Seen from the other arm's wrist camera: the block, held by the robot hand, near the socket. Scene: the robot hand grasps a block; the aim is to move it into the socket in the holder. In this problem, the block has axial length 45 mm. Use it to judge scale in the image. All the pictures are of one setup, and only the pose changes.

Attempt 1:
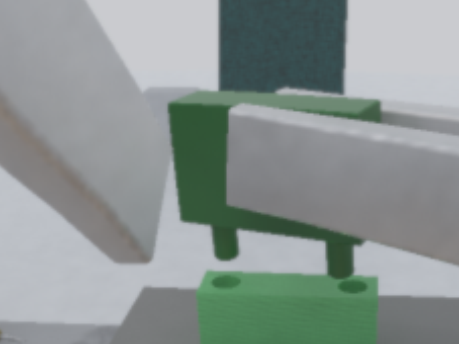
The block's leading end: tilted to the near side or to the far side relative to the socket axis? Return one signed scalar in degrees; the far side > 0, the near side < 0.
1
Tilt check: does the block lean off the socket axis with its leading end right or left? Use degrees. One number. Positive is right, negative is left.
3
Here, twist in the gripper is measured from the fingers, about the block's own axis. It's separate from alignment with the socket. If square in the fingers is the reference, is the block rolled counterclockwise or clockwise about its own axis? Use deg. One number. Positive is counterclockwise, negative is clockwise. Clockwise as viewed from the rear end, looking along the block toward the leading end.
-4
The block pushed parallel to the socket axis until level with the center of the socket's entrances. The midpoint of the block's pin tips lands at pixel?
(282, 281)
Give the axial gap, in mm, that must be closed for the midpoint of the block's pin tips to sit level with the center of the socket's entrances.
5.0 mm

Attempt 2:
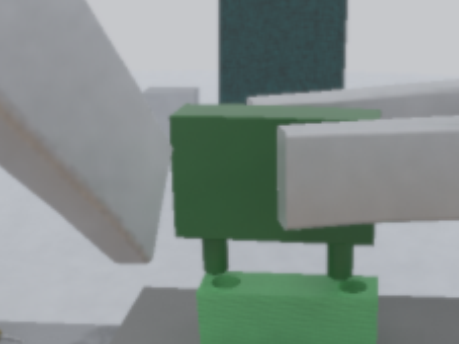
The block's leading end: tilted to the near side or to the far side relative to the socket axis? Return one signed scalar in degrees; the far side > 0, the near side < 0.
-1
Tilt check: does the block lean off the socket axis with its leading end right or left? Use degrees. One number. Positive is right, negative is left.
0
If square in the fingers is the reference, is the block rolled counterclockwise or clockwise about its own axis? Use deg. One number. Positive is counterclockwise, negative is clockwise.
-23
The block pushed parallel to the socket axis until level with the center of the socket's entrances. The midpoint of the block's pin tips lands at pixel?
(277, 276)
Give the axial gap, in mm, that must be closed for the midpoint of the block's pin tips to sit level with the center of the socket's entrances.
1.0 mm

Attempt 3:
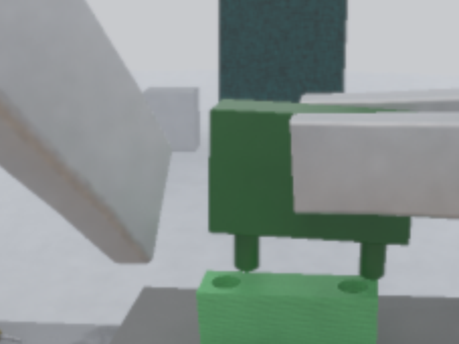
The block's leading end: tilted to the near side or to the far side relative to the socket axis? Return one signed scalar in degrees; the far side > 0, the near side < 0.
-2
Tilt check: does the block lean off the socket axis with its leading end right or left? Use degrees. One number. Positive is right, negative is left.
-2
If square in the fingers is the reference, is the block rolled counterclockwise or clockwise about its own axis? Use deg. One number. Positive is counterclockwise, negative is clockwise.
0
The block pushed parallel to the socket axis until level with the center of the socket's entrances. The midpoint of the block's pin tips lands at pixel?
(308, 276)
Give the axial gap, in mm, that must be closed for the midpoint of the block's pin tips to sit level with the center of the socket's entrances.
1.5 mm

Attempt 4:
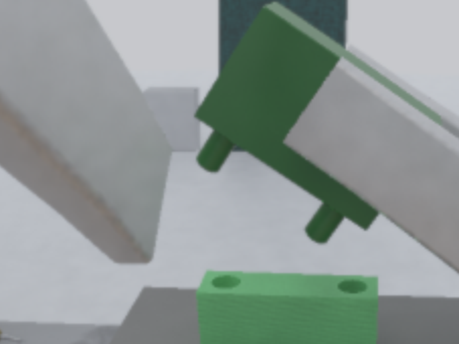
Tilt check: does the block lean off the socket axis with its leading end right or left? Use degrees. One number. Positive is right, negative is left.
-32
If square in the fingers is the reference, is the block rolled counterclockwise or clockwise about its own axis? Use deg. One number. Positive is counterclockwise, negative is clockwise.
0
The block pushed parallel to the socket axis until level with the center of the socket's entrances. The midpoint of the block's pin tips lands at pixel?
(262, 274)
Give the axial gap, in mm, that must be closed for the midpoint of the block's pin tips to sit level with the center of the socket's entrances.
21.3 mm

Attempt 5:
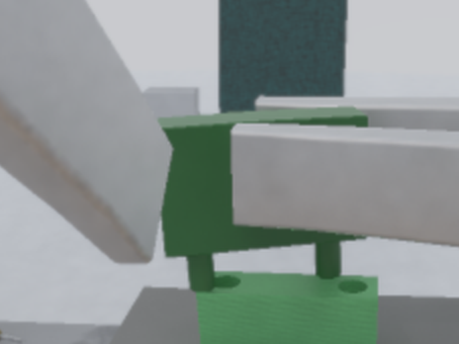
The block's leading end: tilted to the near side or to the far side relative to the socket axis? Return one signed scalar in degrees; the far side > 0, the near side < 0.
-3
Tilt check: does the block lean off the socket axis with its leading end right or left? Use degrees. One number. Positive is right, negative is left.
1
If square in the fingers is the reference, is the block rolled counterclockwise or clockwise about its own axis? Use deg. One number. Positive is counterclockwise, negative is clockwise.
17
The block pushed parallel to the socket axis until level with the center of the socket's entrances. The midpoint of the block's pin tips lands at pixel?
(266, 283)
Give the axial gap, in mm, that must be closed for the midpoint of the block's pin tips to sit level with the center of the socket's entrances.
0.6 mm

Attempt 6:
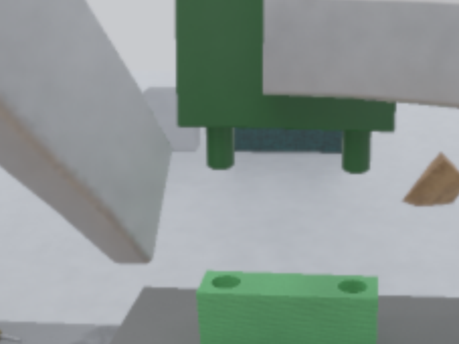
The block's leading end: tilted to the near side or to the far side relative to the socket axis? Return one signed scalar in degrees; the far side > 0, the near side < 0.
0
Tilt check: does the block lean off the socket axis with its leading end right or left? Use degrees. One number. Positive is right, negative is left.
0
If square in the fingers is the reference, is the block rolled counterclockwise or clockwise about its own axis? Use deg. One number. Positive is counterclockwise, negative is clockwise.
0
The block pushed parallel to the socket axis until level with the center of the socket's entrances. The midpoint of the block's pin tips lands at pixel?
(288, 284)
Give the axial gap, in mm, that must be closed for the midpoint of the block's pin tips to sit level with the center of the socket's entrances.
32.2 mm

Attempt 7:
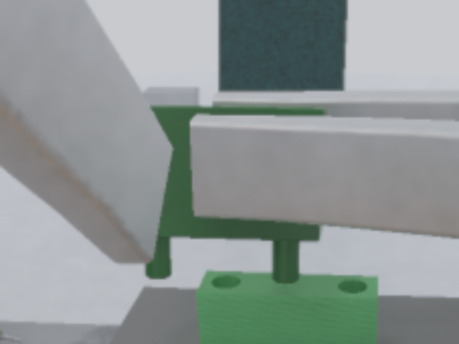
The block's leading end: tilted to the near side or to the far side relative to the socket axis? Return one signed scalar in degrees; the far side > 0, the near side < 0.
-12
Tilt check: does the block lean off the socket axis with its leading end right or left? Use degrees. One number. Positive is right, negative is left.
-2
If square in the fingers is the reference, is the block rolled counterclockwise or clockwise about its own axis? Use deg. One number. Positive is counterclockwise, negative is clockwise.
0
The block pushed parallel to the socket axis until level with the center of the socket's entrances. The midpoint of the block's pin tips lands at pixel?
(221, 289)
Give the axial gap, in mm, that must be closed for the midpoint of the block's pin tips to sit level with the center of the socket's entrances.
3.1 mm

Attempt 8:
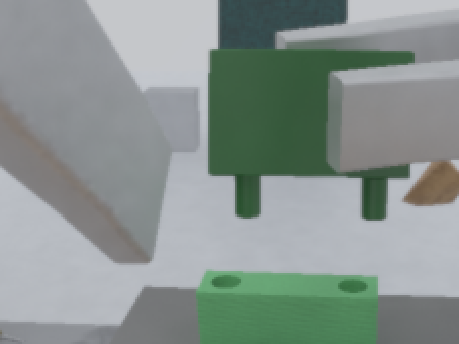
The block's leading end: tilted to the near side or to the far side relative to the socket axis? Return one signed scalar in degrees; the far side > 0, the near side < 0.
-10
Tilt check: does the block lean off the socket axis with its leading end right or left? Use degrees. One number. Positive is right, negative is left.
0
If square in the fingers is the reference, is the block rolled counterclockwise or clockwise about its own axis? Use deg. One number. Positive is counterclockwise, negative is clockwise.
-29
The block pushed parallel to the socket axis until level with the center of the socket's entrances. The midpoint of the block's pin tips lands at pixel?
(310, 271)
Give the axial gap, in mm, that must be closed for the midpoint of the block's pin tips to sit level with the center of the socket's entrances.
15.9 mm
